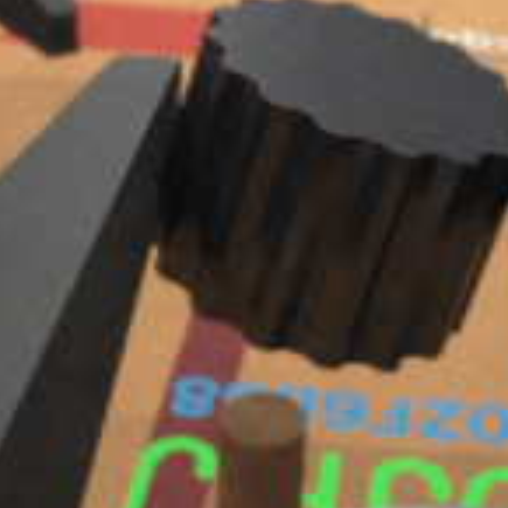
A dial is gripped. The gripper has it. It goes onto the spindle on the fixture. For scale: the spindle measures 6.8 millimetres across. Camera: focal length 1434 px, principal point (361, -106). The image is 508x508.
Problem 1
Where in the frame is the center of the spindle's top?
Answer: (263, 418)
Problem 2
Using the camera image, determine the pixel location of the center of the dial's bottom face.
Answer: (304, 264)
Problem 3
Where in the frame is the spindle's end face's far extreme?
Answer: (264, 392)
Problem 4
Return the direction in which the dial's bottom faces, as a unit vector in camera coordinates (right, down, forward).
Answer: [-0.31, 0.91, 0.26]
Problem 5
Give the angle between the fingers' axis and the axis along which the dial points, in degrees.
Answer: 89°
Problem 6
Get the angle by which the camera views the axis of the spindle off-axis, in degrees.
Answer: 55°
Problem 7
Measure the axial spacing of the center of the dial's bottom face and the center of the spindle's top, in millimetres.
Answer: 11.5 mm
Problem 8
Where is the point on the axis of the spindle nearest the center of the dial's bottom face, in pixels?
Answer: (269, 285)
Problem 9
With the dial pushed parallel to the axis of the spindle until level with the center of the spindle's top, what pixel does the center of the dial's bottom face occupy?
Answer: (298, 394)
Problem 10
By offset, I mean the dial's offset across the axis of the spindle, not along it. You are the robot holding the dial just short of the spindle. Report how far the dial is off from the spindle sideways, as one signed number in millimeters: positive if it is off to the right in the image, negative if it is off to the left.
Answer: +2.6 mm
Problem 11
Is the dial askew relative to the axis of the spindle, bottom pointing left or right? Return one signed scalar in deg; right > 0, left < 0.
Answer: -15
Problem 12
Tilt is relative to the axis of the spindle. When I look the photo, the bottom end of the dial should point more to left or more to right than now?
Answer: right
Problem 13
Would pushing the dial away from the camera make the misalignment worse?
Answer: Yes
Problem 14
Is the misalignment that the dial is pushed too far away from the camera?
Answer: Yes
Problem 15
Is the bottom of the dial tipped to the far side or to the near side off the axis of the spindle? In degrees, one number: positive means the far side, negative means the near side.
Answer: 1
